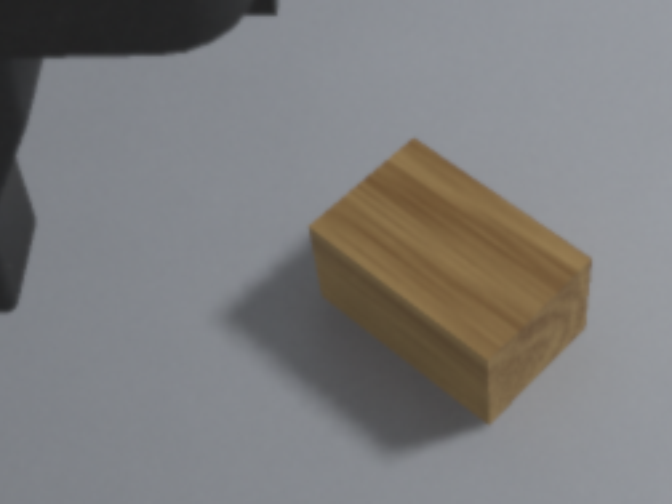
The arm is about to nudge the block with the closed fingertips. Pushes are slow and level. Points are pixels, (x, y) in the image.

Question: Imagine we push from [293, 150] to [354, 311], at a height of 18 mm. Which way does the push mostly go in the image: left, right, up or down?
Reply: down

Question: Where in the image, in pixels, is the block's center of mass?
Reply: [450, 278]

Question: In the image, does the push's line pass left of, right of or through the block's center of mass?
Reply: Left of it

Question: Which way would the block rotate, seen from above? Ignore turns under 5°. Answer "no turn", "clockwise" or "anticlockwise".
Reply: anticlockwise
